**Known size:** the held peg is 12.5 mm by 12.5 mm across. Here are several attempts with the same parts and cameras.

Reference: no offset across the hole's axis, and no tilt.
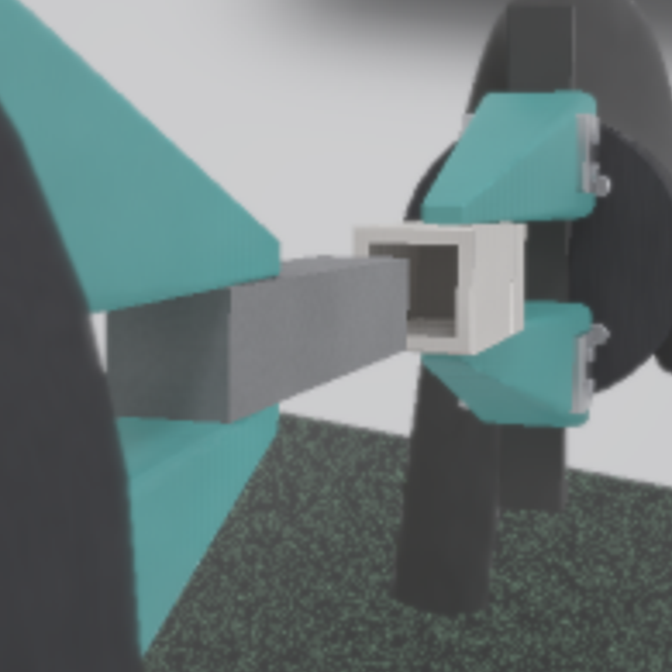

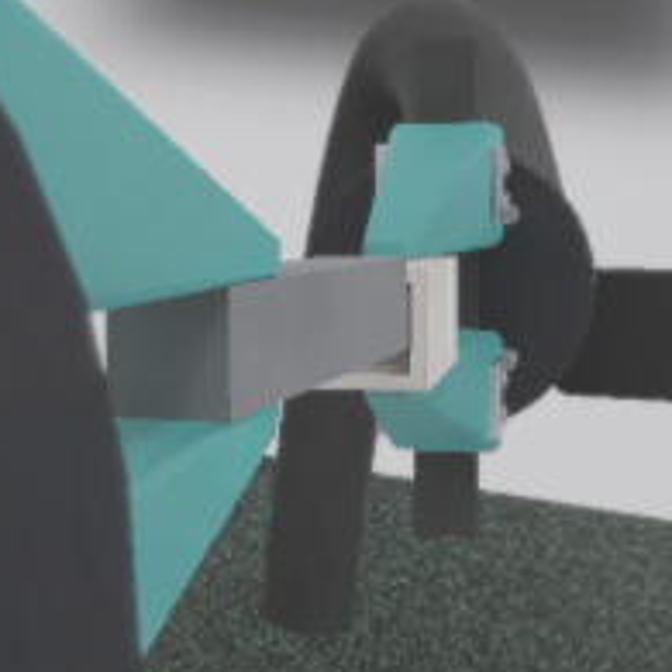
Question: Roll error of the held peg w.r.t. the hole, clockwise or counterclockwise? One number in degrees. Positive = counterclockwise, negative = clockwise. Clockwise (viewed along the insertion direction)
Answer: 1

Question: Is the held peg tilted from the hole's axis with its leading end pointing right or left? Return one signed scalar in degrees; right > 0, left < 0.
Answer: 7

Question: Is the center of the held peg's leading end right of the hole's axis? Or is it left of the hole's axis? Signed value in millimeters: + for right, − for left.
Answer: 4.1

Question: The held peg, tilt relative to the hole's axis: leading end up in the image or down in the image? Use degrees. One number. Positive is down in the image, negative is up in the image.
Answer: 0

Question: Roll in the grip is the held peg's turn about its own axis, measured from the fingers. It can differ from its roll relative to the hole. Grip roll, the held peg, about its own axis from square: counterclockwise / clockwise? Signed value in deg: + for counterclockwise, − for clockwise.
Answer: 1

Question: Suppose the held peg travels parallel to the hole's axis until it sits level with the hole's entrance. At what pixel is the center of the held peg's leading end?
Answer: (392, 290)

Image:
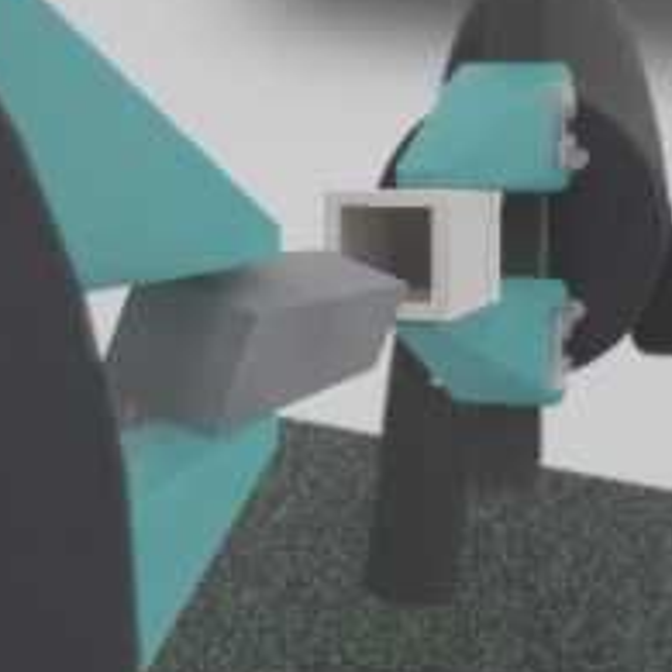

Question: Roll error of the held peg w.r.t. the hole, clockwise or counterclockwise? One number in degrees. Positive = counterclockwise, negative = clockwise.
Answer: -21

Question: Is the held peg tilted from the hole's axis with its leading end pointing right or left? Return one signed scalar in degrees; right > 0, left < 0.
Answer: -1

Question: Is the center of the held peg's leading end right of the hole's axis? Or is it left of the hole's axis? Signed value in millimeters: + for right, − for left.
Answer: -0.2

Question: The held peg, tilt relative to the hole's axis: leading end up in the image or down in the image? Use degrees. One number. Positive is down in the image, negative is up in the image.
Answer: 1

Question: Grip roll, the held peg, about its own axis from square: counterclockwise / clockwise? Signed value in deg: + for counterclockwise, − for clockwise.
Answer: -21

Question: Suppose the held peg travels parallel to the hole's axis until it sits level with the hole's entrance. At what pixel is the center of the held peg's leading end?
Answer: (384, 298)
